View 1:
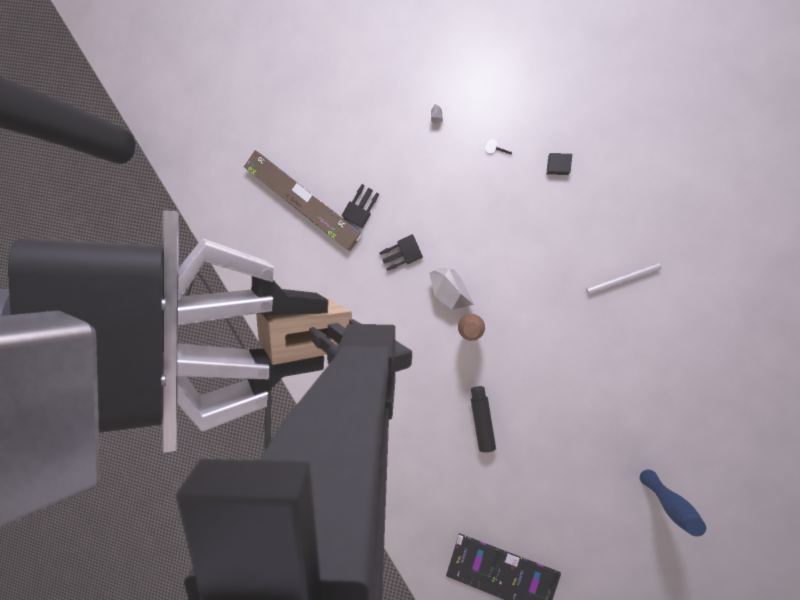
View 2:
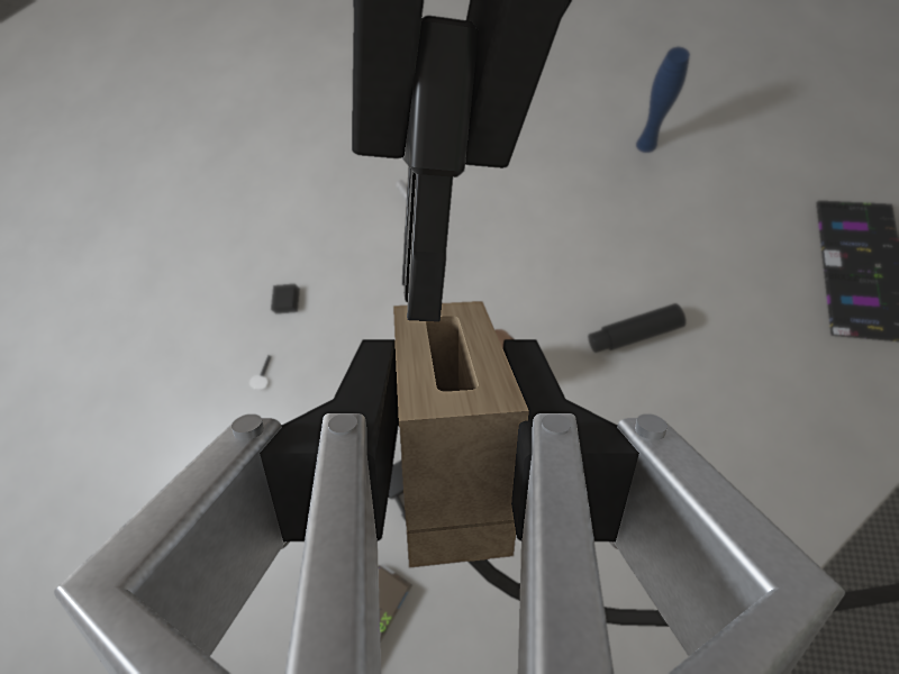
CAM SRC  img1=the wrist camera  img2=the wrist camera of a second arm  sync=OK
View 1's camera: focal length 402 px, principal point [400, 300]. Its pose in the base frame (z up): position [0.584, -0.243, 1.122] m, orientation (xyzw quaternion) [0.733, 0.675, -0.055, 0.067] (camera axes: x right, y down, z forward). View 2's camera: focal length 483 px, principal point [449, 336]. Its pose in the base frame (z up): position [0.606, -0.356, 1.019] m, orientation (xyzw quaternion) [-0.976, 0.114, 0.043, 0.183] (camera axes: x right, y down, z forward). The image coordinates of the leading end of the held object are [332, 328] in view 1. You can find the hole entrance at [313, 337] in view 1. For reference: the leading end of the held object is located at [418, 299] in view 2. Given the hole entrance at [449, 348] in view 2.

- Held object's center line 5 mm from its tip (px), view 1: [336, 332]
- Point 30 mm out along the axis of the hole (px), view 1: [333, 355]
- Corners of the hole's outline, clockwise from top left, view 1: [284, 334], [339, 325], [340, 339], [285, 348]
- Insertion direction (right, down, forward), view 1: [-0.48, -0.20, 0.85]
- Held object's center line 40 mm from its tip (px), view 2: [434, 82]
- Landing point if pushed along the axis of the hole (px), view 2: [420, 332]
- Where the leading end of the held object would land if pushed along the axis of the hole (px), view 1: [327, 324]
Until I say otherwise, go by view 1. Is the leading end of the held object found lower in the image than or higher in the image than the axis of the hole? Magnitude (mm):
Higher, 5.4 mm
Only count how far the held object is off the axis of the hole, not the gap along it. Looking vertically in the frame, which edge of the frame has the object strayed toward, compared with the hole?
The top edge
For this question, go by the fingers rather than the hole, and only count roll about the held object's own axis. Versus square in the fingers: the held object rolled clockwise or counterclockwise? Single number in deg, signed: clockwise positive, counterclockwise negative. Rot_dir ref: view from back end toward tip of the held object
3
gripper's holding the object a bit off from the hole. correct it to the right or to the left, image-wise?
to the left
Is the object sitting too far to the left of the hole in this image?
No
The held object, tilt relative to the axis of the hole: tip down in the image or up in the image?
Up
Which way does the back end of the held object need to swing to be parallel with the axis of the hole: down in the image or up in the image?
Up
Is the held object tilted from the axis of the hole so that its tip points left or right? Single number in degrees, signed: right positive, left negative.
-7
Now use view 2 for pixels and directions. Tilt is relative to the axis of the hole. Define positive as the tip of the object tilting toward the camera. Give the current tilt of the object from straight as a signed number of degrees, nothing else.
7
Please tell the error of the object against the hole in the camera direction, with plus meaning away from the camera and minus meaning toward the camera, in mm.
+7.0 mm
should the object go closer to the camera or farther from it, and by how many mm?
closer to the camera, 7.0 mm
